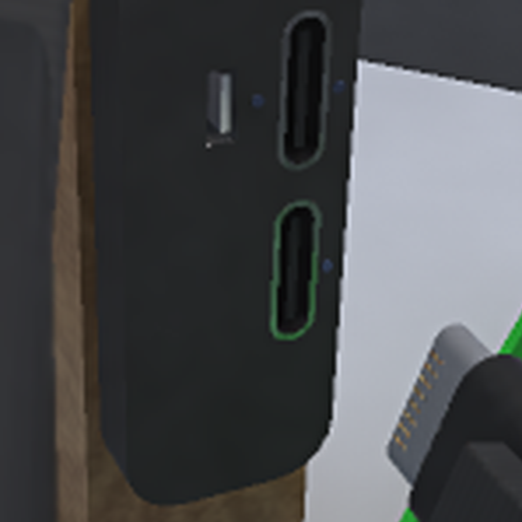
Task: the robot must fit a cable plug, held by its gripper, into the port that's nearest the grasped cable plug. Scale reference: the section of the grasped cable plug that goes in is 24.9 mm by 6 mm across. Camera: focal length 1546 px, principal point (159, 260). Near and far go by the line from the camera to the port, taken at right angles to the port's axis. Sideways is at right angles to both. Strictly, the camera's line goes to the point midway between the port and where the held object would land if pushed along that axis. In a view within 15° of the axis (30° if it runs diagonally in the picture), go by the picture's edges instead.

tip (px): (426, 393)
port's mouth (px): (294, 271)
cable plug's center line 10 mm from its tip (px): (460, 431)
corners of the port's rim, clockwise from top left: (280, 210), (315, 203), (307, 329), (275, 337)
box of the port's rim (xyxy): [275, 203, 315, 337]
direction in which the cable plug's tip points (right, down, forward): [-0.35, -0.49, 0.80]
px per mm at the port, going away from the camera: 4.5
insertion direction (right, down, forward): [-0.38, -0.48, 0.79]
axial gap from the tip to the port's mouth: 35 mm
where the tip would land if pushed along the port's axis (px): (319, 279)
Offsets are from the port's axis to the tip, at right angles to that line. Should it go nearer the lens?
Yes
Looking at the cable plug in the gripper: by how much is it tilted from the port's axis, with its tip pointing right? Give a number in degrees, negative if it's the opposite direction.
1.2
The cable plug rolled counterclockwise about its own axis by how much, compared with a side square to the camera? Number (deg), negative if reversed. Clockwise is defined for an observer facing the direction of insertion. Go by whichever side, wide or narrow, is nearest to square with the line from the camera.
33.8
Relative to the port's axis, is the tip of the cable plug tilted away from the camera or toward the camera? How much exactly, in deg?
away, 0.9°
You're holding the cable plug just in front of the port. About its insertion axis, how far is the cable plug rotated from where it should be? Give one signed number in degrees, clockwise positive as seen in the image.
+19.2°
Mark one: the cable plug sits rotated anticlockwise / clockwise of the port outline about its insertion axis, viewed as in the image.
clockwise
